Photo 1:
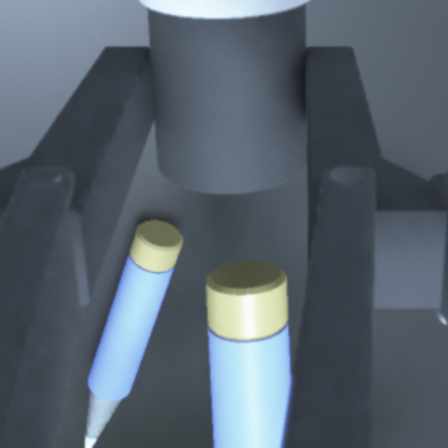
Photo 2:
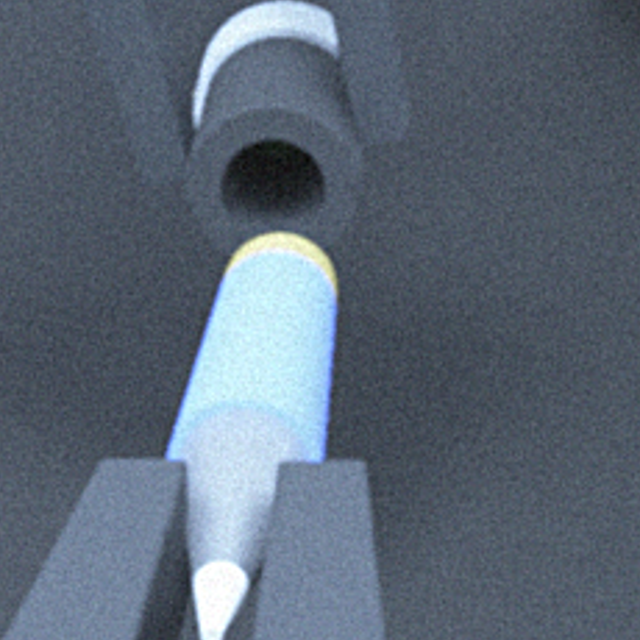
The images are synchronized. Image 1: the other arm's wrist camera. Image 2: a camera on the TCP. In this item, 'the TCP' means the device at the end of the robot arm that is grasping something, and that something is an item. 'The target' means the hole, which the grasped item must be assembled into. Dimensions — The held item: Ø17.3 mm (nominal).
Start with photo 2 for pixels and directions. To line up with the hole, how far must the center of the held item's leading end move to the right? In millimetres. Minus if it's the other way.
-3

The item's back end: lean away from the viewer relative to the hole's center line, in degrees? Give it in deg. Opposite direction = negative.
-11.3

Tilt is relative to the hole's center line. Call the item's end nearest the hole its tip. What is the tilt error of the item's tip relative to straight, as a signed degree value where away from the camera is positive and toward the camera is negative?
+11.3°

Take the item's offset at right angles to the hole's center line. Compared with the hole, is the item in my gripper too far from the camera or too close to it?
It's too far from the camera.

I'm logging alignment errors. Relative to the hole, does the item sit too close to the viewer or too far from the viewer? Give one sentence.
It sits too far from the viewer.

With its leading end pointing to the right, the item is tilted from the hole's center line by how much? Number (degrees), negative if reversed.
1.8
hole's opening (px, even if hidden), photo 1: [232, 159]
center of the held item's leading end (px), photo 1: [245, 273]
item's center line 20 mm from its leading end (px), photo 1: [249, 361]
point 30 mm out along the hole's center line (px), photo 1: [236, 287]
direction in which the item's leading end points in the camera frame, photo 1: [-0.04, -0.99, -0.13]
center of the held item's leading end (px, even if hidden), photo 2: [280, 287]
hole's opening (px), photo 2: [273, 189]
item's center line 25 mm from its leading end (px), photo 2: [271, 336]
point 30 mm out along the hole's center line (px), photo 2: [263, 269]
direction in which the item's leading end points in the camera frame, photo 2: [0.06, -0.38, 0.92]
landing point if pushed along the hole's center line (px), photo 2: [288, 207]
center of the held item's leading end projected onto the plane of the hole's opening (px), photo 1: [242, 150]

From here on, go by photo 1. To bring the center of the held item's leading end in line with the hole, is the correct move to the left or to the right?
left

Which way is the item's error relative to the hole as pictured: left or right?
Right
